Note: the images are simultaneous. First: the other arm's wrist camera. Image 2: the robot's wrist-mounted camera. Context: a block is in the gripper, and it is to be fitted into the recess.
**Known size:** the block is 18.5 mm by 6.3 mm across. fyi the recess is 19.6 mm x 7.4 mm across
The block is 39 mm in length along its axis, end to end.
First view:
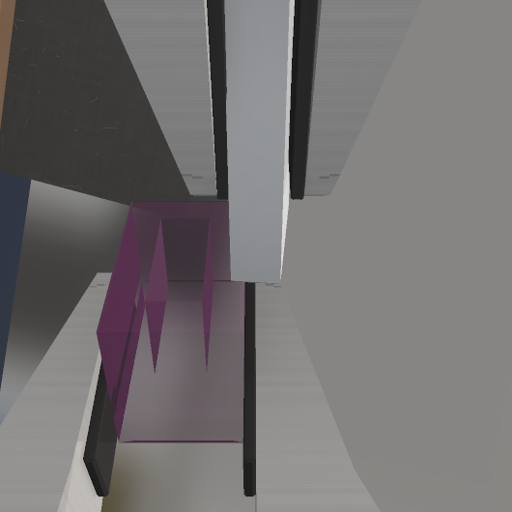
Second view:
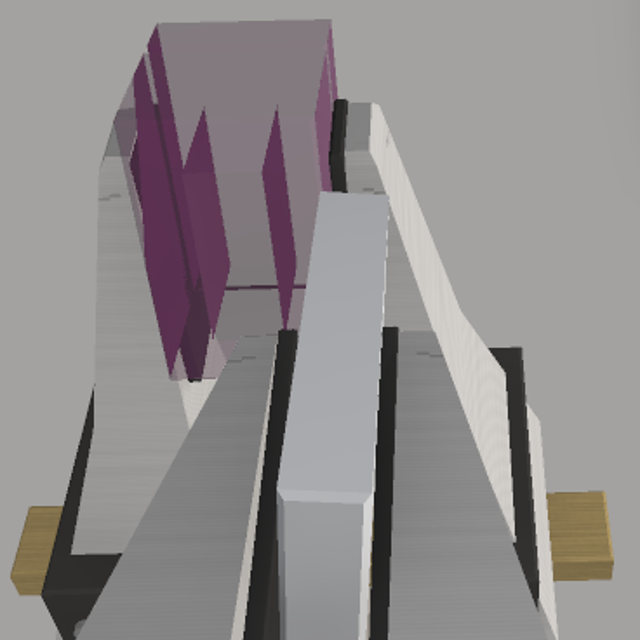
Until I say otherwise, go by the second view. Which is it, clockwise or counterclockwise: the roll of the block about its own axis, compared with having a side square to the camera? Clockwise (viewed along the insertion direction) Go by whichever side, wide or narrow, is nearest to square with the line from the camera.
Counterclockwise

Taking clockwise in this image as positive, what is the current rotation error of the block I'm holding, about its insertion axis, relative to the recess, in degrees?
+6°

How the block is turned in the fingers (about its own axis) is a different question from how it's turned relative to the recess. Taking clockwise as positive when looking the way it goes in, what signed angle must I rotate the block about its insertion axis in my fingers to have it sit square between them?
-6°

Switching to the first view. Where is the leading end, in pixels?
(261, 243)

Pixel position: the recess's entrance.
(179, 256)

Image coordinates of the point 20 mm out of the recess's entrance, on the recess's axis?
(168, 124)

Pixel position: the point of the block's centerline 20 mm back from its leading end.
(263, 106)

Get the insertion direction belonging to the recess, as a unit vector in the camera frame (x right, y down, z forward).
[0.00, 0.77, 0.64]

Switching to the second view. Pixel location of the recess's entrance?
(236, 260)

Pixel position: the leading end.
(352, 273)

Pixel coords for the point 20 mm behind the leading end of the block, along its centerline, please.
(339, 410)

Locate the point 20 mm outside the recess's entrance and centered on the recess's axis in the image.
(205, 393)

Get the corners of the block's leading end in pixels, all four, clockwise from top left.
(326, 193), (383, 197), (377, 346), (324, 343)

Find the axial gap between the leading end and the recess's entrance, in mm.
2.4

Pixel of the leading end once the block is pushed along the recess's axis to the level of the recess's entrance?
(354, 259)

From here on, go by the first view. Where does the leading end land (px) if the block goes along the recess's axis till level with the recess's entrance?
(261, 257)

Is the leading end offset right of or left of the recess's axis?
Right

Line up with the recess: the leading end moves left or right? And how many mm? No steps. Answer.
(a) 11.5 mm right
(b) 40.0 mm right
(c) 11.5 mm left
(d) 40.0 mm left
c

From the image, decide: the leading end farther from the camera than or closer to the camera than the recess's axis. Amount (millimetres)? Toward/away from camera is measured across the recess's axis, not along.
0.9 mm closer
